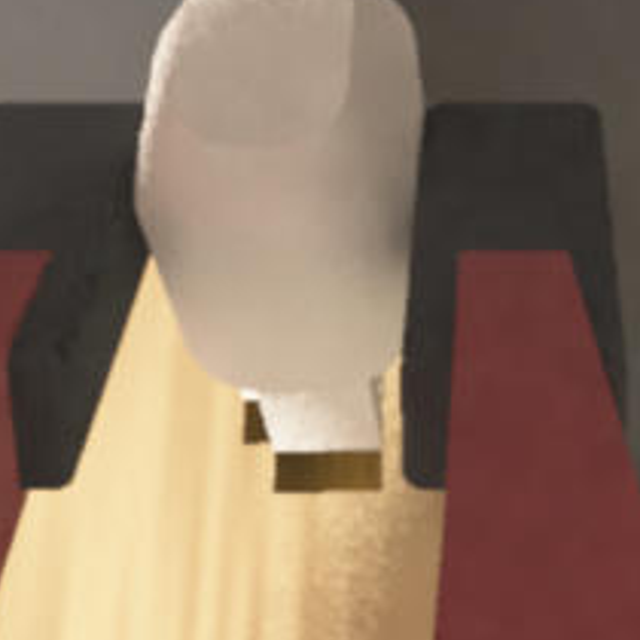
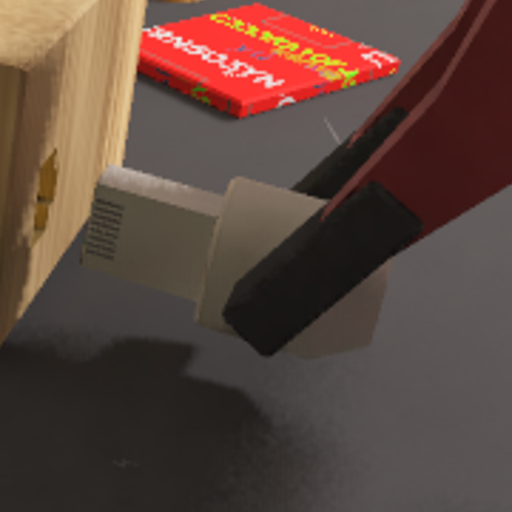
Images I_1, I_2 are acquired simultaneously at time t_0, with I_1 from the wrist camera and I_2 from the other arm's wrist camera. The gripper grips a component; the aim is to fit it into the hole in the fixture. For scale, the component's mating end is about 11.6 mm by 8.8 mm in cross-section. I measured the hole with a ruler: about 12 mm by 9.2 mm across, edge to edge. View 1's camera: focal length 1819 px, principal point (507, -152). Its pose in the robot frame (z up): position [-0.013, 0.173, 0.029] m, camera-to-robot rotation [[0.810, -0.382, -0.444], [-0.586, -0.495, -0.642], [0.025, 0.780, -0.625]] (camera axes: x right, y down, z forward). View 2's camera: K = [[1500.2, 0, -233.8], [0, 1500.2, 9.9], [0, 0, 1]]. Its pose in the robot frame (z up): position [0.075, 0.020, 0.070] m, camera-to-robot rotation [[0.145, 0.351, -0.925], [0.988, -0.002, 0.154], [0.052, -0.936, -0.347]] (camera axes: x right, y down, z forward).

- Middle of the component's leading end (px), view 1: (334, 362)
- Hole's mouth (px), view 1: (330, 401)
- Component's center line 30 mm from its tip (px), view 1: (275, 99)
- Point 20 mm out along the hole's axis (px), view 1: (301, 267)
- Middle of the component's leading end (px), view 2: (93, 213)
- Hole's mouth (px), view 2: (43, 199)
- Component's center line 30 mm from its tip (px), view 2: (341, 287)
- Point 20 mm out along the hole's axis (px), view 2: (200, 240)
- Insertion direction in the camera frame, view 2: [-0.89, -0.20, 0.41]
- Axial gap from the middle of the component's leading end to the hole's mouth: 6.7 mm
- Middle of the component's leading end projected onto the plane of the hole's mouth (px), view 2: (41, 200)
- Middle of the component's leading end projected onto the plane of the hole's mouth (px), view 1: (342, 404)
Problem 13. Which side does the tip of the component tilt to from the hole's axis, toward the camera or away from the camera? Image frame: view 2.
Toward
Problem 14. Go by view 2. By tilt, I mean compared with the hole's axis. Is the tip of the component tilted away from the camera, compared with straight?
No
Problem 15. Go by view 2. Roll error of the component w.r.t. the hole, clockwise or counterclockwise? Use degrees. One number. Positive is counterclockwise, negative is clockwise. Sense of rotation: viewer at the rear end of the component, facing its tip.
-1
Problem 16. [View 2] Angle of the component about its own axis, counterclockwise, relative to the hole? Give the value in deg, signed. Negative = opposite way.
-1
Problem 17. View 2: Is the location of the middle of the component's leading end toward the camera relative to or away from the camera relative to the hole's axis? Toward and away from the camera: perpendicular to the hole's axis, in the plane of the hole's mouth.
Toward
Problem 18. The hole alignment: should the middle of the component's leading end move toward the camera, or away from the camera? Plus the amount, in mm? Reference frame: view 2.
Away, 0.8 mm
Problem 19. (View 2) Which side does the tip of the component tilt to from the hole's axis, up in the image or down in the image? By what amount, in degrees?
Up, 2°
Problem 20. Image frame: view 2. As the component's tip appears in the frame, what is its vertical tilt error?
Tip tilted up
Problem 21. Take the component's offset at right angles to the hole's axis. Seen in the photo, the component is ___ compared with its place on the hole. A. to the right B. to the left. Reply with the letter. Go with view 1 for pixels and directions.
A
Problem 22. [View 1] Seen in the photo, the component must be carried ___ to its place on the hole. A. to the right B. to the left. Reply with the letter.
B
